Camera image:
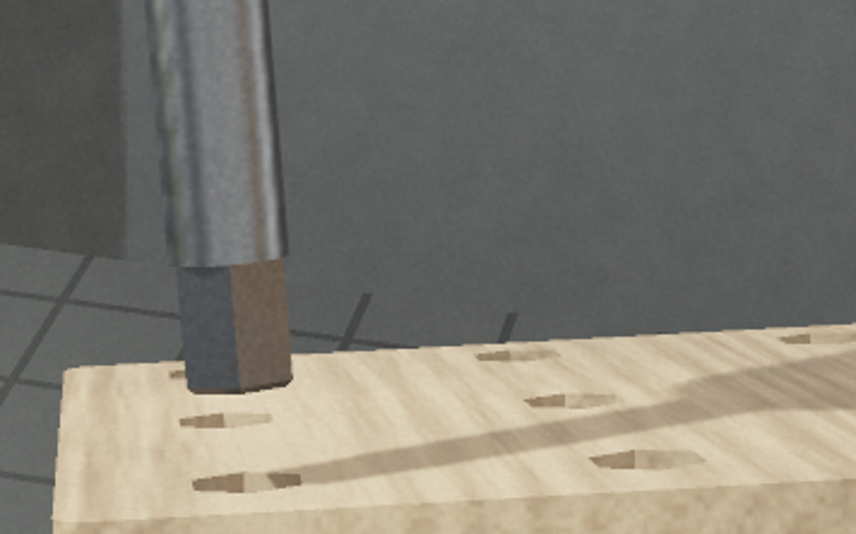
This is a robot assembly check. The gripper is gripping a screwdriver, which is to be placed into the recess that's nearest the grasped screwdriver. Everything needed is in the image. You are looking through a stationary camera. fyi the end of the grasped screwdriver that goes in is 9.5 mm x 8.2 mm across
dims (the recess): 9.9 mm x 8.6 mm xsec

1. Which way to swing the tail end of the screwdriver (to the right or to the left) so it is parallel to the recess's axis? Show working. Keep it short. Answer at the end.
Leading end at (240,386)
20 mm back along its center line: (217,129)
If it were straight, that would be at (227,128)
The difference has a component of 9.9 px to the left
At about 13.07 px/mm, that's 9.9 / 13.07 = 0.8 mm
Its tail end leans asin(0.8 / 20) = 2° that way, so its leading end points to the right
So: Right
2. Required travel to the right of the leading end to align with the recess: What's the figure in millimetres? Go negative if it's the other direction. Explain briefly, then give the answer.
Leading end at (240,386), recess at (246,482)
Gap along the axis ≈ 7.9 mm
Pushed straight in, it lands at (244,486)
Its miss has a component of 2.1 px to the left
Scale that way ≈ 12.76 px/mm
Offset = 2.1 / 12.76 = 0.2 mm
So: +0.2
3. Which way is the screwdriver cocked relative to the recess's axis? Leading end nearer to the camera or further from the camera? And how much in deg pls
Further, 1°
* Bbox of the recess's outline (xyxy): [191, 472, 302, 493]
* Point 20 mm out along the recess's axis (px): (234,229)
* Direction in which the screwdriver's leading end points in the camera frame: [0.09, 0.98, 0.15]
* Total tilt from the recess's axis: 2°
